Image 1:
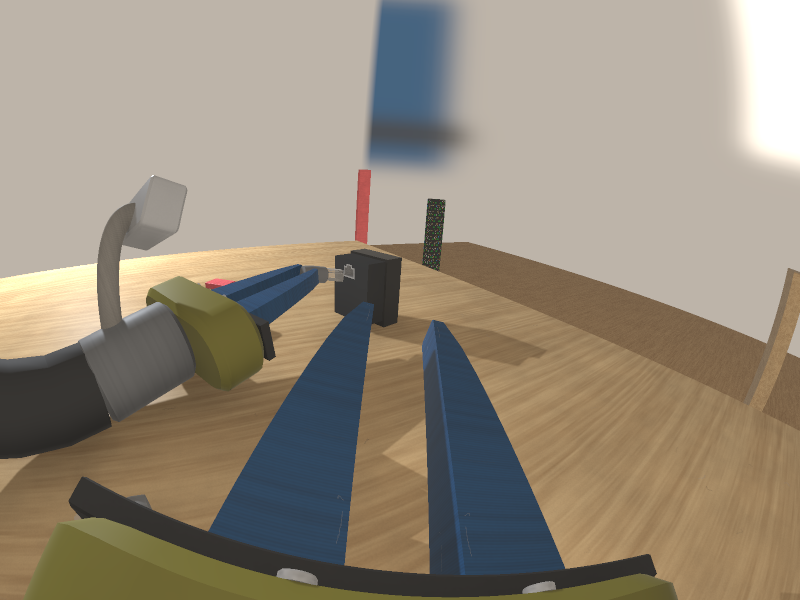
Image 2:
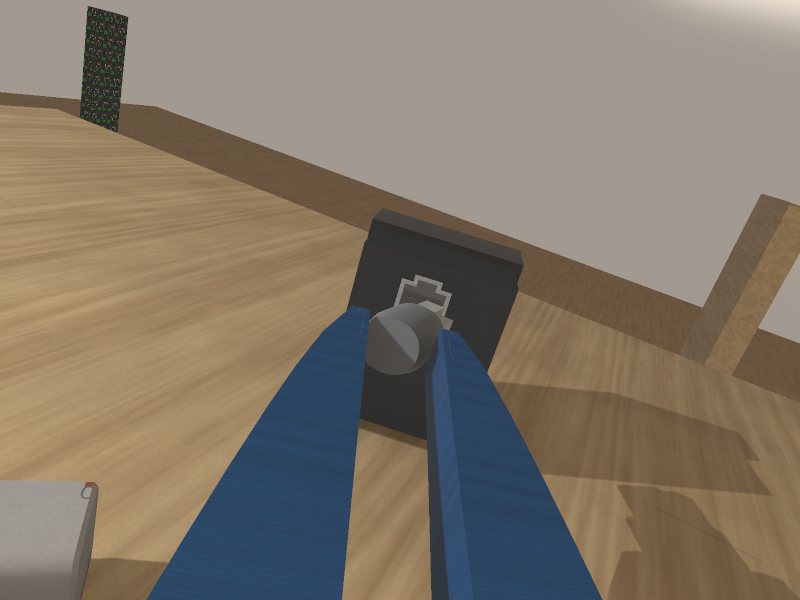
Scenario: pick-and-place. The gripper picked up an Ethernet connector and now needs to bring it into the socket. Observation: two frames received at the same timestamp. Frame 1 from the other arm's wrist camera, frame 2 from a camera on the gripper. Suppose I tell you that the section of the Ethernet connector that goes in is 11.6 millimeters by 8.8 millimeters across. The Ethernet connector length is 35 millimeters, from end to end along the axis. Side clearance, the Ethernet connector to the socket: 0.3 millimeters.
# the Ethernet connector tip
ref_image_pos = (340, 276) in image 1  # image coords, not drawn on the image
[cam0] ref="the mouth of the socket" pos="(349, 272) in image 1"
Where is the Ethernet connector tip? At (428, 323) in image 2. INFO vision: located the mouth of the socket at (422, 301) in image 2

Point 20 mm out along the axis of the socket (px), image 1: (330, 275)
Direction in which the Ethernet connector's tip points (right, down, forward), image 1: [0.78, 0.04, 0.62]
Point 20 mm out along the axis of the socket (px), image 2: (414, 327)
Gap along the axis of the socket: 12.0 mm
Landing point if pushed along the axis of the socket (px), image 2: (432, 307)
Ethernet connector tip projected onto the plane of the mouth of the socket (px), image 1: (351, 274)
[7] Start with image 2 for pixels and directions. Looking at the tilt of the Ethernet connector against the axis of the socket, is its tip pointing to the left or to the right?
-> Right
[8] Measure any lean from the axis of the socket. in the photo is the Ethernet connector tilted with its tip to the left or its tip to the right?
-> right
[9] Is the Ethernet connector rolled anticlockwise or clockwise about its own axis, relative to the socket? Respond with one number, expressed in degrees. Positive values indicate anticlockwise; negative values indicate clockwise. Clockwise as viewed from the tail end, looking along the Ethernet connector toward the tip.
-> -2
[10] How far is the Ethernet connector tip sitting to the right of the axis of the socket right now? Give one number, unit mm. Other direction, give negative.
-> 3.2
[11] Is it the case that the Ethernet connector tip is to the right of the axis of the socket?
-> Yes
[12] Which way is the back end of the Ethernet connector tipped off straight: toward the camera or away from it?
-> The back end is tipped toward the camera.
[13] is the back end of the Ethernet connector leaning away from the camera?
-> no
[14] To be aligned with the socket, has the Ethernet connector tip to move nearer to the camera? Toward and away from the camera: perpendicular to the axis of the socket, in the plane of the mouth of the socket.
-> Yes
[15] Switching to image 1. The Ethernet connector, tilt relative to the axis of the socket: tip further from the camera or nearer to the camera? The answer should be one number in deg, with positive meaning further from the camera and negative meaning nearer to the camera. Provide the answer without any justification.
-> -8
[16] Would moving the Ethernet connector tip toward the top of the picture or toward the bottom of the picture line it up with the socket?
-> Up
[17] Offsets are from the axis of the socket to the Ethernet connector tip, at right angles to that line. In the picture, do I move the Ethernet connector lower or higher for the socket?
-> Move it higher in the picture.
